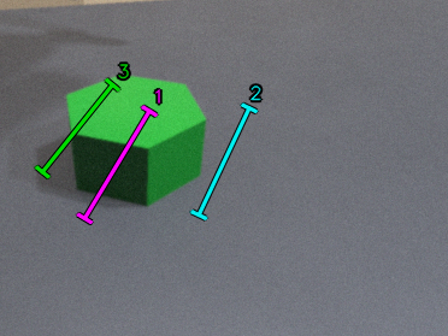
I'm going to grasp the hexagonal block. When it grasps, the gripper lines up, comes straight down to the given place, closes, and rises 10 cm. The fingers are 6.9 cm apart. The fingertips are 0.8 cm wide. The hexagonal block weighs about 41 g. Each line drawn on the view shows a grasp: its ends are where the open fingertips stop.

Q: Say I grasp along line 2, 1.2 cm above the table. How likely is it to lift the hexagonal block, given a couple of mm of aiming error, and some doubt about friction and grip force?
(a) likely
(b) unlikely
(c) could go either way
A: b
